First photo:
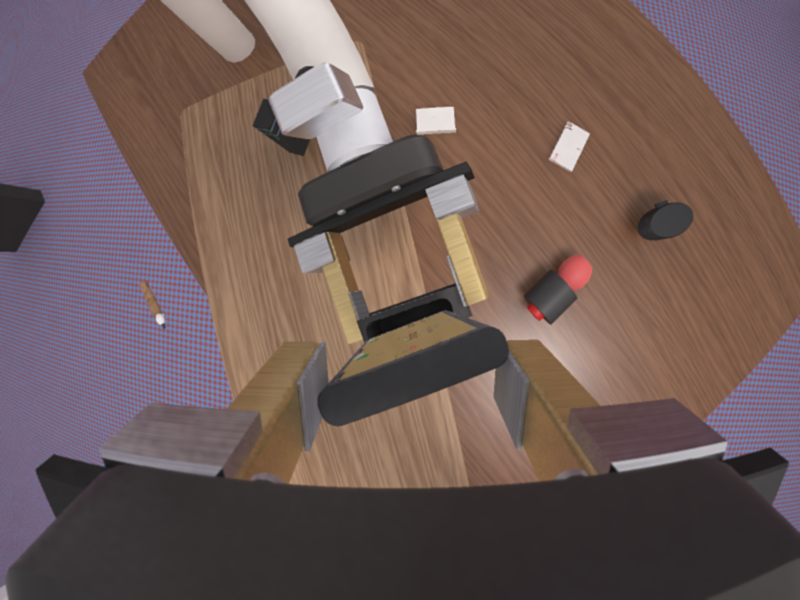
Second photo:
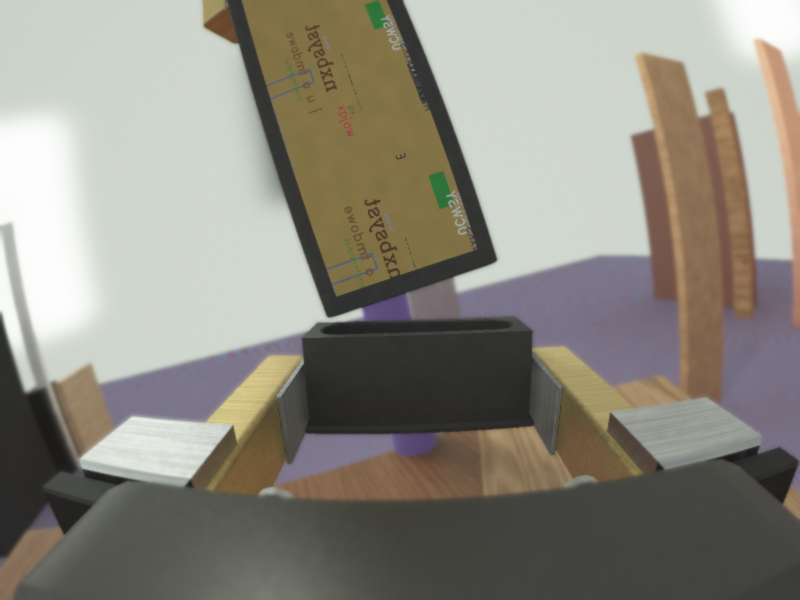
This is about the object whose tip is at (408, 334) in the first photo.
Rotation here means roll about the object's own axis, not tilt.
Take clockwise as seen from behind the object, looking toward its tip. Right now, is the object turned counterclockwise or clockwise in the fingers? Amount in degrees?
21° counterclockwise

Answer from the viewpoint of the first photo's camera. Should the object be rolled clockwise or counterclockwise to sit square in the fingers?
Clockwise

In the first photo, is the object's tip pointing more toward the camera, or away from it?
Away

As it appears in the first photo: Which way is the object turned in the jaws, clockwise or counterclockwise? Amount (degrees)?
21° counterclockwise

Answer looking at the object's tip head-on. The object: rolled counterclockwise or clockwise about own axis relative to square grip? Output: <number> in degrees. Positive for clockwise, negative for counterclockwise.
21
